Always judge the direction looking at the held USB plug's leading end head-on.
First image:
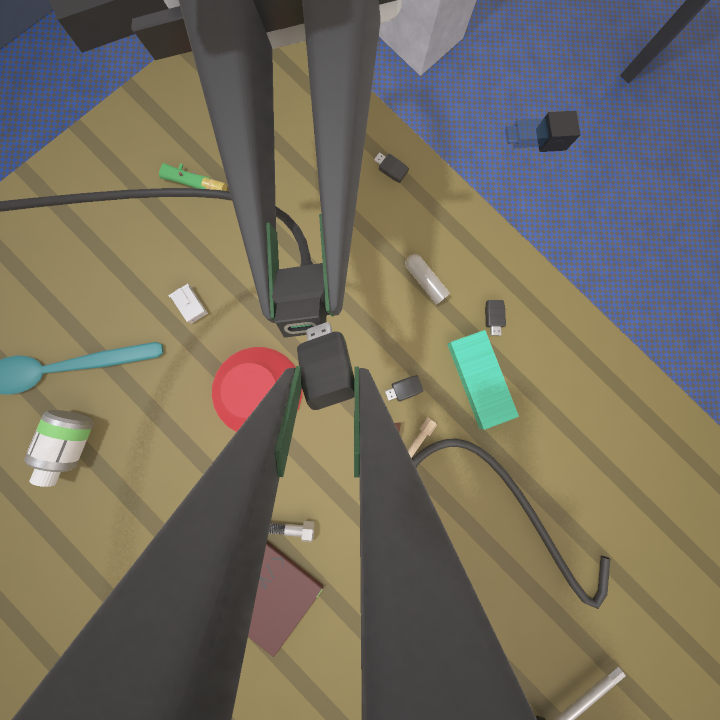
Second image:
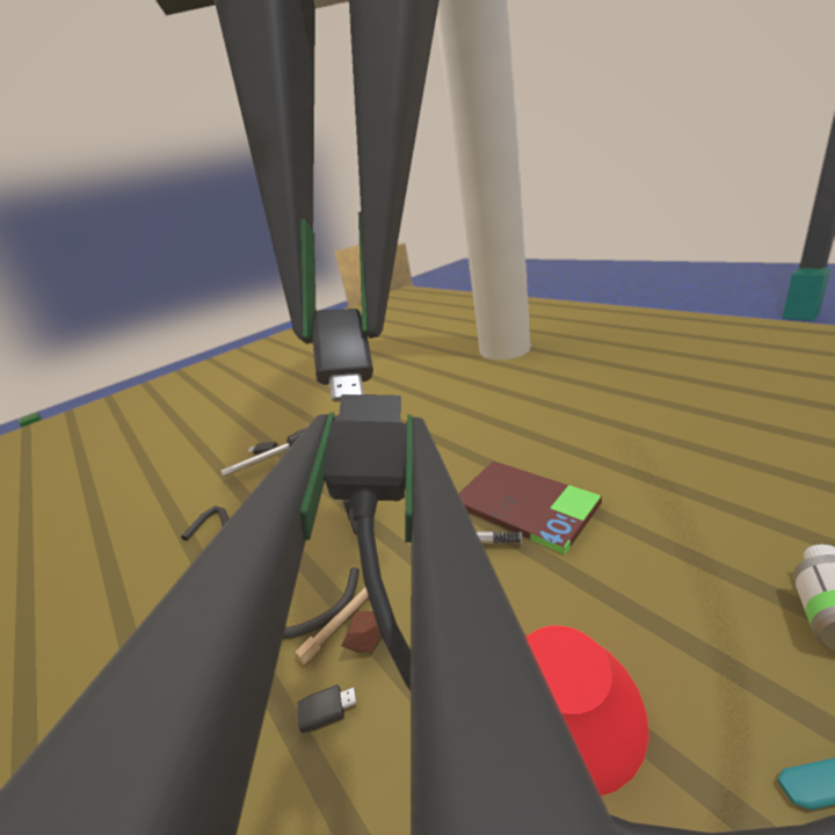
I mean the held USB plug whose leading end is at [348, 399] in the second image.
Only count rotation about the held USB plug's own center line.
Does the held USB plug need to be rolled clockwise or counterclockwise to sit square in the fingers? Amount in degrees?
17.4° counterclockwise
